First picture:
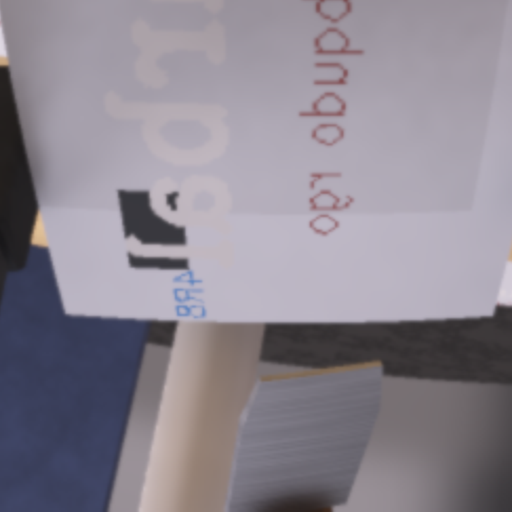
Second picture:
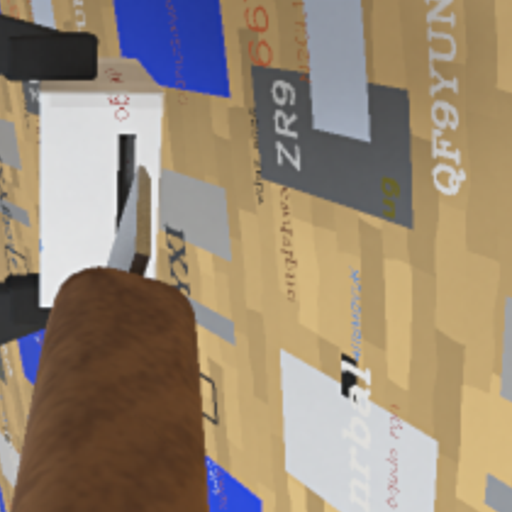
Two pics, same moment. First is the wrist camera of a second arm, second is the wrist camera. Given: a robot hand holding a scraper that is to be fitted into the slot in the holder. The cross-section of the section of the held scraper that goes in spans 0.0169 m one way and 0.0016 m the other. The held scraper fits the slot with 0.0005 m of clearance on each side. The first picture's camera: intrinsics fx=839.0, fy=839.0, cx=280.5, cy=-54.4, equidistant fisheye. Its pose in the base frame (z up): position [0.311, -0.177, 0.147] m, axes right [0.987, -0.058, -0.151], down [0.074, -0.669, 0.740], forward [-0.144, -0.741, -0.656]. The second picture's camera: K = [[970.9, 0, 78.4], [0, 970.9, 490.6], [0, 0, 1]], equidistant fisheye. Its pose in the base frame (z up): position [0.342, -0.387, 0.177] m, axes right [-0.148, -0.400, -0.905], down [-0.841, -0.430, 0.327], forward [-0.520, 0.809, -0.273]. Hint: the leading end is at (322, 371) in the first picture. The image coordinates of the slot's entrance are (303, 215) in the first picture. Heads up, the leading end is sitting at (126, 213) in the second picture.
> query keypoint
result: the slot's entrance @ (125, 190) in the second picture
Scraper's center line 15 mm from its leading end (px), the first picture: (302, 445)
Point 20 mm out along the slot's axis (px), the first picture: (299, 341)
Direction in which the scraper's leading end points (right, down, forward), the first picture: [0.13, -0.93, -0.35]
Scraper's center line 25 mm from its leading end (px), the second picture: (121, 297)
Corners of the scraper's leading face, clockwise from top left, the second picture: (138, 164), (144, 166), (114, 259), (108, 258)
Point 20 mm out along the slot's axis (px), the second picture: (136, 224)
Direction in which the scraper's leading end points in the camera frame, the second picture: [0.06, -0.62, 0.78]
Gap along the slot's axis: 23.6 mm
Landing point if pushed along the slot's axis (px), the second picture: (115, 174)
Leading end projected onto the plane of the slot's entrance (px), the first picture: (331, 227)
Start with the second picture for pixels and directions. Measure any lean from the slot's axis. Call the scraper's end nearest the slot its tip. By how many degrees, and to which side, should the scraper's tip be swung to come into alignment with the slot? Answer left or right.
5 degrees, left
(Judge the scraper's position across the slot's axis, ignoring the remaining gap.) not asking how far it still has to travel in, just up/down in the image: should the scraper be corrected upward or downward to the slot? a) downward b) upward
a
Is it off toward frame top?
Yes
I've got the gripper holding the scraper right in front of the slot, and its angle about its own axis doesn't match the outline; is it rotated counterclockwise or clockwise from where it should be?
It's rotated 14° clockwise from where it should be.
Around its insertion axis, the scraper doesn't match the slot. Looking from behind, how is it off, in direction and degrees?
Clockwise by 14°
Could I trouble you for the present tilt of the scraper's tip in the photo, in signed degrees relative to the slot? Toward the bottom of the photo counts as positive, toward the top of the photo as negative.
-7°
